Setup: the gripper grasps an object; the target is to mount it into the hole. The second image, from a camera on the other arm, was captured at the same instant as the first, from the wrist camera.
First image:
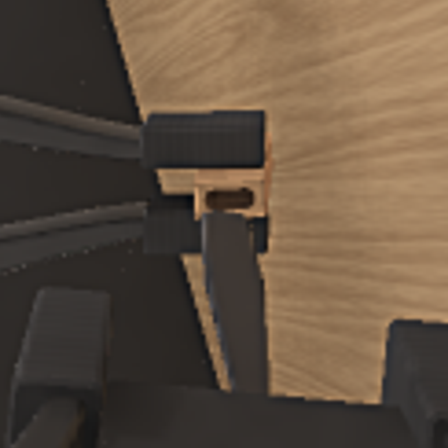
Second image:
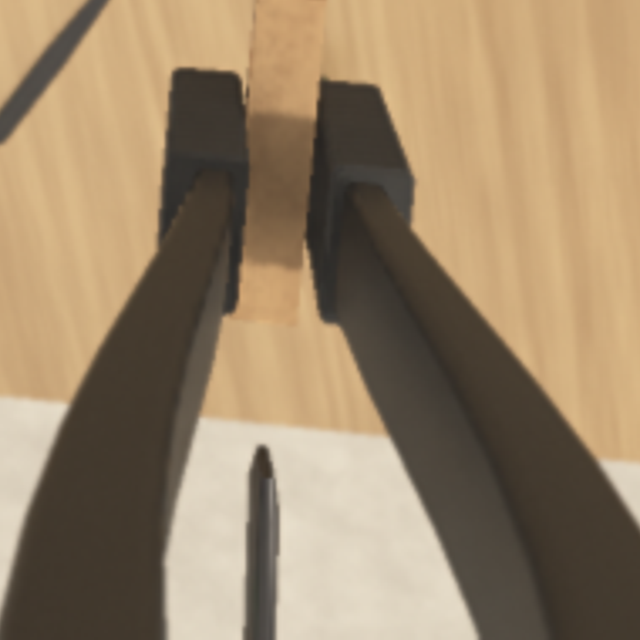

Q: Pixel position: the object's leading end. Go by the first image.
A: [223, 215]

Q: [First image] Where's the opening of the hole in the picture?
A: [229, 199]

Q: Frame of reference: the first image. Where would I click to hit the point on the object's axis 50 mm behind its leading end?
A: [235, 288]

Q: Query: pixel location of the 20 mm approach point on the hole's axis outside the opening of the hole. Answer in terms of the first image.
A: [222, 228]

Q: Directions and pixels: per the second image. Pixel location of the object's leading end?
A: [265, 461]

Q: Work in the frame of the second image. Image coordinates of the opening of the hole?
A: [262, 292]

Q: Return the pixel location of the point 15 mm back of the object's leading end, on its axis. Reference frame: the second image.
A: [260, 581]

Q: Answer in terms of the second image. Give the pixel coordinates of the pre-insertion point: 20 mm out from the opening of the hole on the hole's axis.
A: [246, 467]

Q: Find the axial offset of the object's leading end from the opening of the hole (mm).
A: 19 mm

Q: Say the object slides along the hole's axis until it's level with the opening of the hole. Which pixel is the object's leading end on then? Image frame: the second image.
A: [280, 293]

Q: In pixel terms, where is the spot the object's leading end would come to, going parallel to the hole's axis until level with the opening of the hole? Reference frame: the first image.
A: [230, 188]

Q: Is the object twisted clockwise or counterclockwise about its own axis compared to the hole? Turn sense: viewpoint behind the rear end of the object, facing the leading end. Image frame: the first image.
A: Clockwise

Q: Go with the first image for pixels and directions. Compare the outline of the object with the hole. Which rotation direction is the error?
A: Clockwise

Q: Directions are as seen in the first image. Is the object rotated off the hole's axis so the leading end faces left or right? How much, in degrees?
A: Left, 6 degrees

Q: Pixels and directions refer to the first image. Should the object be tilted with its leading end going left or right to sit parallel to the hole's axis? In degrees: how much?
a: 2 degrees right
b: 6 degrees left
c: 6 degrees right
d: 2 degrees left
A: c

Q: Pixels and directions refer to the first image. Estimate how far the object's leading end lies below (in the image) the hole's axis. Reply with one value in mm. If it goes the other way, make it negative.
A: -2

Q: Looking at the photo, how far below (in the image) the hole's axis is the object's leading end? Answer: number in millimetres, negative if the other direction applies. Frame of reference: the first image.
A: -2

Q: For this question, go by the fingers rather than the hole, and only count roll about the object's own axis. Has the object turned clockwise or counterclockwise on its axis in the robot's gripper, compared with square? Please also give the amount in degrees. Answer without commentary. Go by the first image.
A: 0 degrees

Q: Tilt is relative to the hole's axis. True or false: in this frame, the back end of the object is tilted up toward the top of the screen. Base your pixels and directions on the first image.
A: True

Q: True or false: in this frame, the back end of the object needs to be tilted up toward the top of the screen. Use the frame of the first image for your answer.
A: False

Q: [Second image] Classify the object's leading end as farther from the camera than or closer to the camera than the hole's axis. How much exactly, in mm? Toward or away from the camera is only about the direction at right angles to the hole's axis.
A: 0 mm

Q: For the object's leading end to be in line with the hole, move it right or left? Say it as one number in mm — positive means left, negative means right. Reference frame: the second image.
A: +2
